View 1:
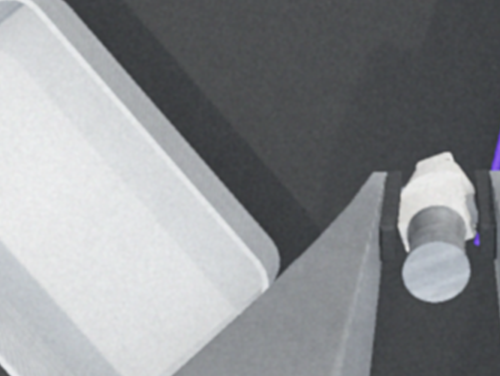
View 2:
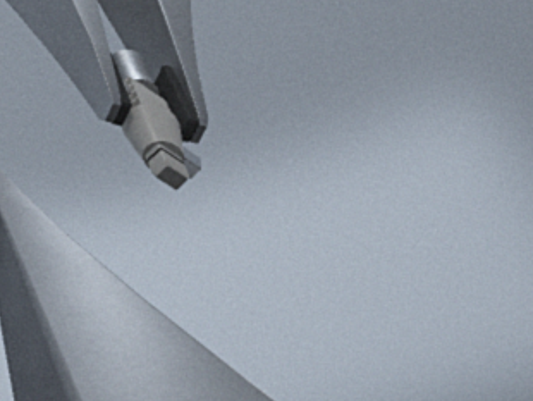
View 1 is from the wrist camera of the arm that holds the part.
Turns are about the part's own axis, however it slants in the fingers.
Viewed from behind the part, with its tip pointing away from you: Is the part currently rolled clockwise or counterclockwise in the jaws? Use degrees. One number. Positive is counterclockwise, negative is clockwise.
+20

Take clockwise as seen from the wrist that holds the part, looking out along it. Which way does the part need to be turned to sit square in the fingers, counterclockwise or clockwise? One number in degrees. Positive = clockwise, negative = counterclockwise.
+20

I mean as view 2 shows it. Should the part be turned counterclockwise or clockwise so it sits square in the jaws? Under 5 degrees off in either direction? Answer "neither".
Counterclockwise
